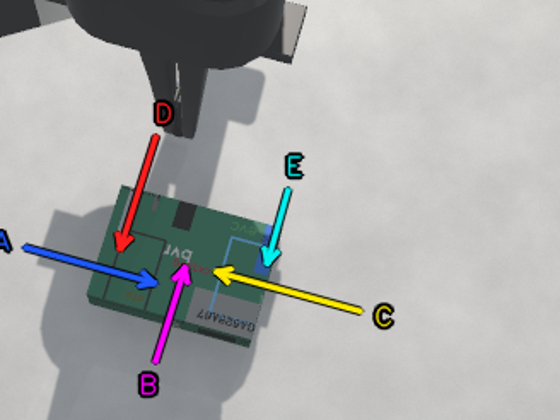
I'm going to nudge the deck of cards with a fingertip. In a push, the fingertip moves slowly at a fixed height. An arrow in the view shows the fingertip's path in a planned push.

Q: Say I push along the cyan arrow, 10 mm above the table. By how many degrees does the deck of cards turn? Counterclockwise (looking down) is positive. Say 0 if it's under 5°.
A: -18
